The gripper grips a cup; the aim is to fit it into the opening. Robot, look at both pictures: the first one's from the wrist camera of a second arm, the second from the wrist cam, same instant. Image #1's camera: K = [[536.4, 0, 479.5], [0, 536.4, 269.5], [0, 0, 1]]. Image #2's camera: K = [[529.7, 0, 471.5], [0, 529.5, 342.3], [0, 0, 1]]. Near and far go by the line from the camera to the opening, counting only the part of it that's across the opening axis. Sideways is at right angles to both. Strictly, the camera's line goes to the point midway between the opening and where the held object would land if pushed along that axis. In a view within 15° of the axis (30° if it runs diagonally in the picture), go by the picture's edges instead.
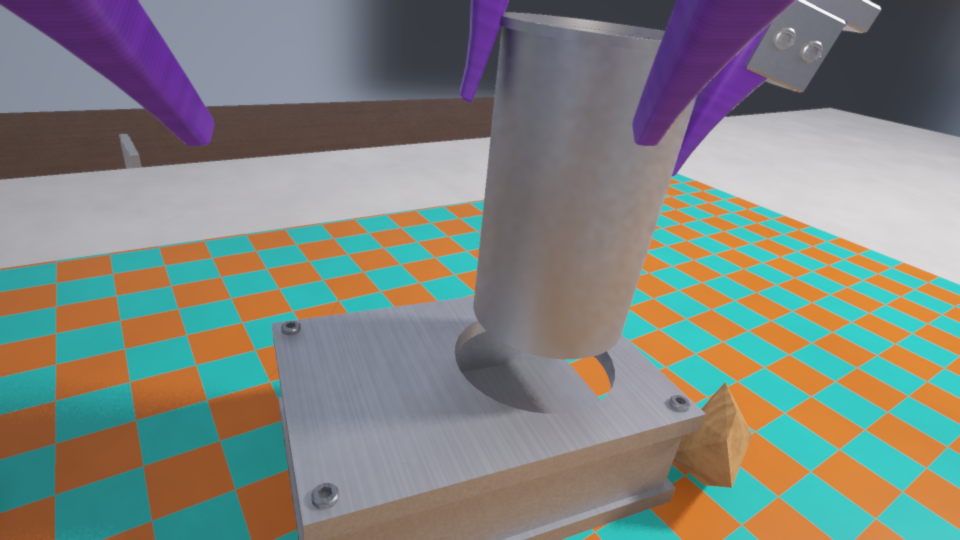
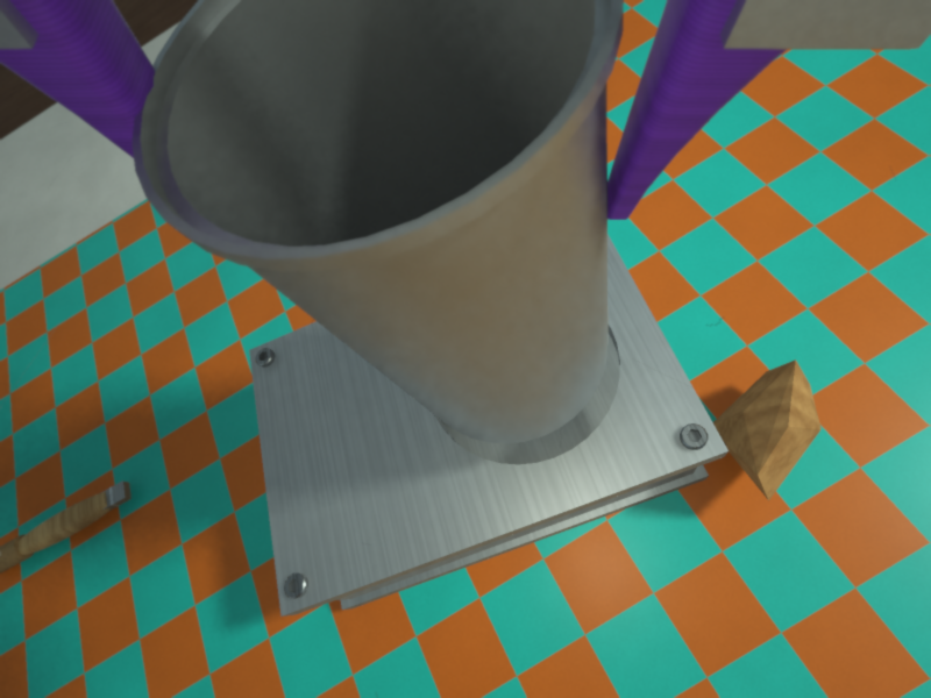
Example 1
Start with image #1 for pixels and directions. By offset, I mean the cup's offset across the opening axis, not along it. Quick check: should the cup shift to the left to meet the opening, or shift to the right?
It should shift to the left.

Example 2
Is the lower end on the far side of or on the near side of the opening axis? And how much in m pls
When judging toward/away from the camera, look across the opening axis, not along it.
0.0022 m to the near side

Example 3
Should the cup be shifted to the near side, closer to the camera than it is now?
No
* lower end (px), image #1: [547, 312]
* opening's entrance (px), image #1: [534, 356]
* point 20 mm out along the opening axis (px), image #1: [544, 304]
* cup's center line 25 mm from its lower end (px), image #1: [562, 238]
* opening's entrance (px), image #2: [518, 366]
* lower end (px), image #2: [507, 347]
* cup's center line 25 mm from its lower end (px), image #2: [482, 296]
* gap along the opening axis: 0.0188 m
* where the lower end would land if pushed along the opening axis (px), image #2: [521, 374]
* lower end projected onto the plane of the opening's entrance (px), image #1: [537, 361]

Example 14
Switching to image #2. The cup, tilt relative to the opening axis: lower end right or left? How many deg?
0°

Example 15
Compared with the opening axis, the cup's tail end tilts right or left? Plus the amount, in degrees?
0°
